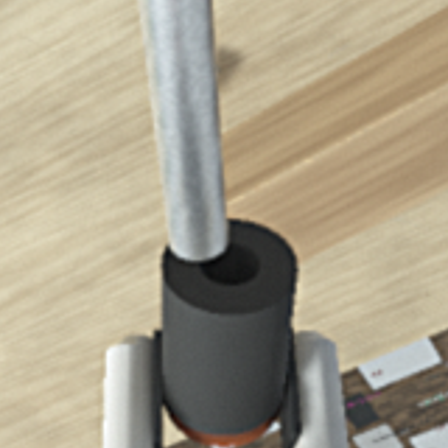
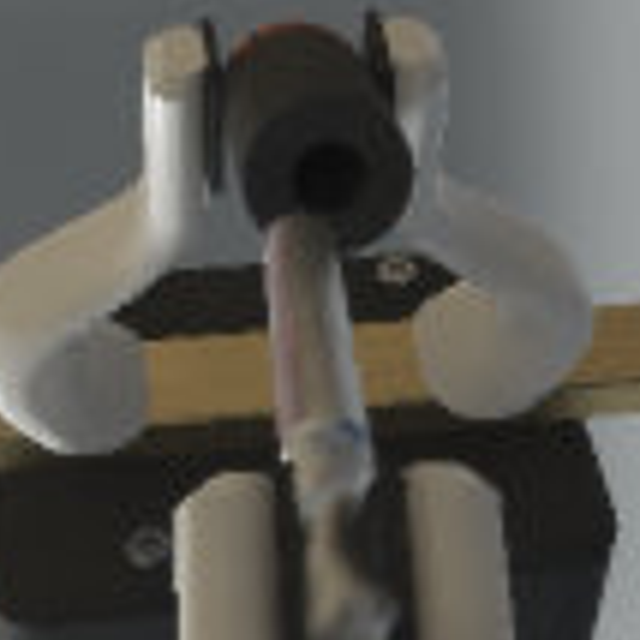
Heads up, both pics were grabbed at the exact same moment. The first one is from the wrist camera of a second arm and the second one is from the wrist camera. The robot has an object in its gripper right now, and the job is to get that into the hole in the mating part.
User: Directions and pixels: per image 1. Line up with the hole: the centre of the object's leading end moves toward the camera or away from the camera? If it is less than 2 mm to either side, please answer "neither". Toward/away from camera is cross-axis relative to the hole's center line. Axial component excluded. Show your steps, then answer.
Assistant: Image 1: leading end at (199, 243), hole at (229, 263)
Image 2: leading end at (298, 243), hole at (329, 178)
Let g be the gap along the axis, d the offset away from image 1's camera, and s the offset to the right in image 1
s ≈ -3.4 mm
In image 1 it looks 1.9 mm out along the axis: 0.72 g + 0.7 d + 0.02 s = 1.9
In image 2 it looks 4.1 mm out along the axis: 0.38 g - 0.84 d + 0.4 s = 4.1
Solving: g = 6.3 mm, d = -3.7 mm
So: away

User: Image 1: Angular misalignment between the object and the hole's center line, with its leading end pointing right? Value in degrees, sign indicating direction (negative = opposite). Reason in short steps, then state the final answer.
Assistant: Leading end at (199, 243)
20 mm back along its center line: (183, 79)
If it were straight, that would be at (202, 77)
The difference has a component of 18.8 px left
At about 11.32 px/mm, that's 18.8 / 11.32 = 1.7 mm
Its back end leans asin(1.7 / 20) = 5° that way, so its leading end points right
So: 5

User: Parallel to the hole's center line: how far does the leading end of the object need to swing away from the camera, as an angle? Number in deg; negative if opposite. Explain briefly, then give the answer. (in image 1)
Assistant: If it were straight, the object would be seen about 47° from end-on
It's seen about 47° from end-on
Its back end leans 47 - 47 = 0°
So: 0
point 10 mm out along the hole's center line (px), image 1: (233, 194)
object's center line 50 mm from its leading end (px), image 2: (342, 568)
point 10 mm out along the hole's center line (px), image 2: (347, 219)
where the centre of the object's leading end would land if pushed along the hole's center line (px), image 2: (289, 216)
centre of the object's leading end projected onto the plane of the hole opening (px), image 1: (198, 286)
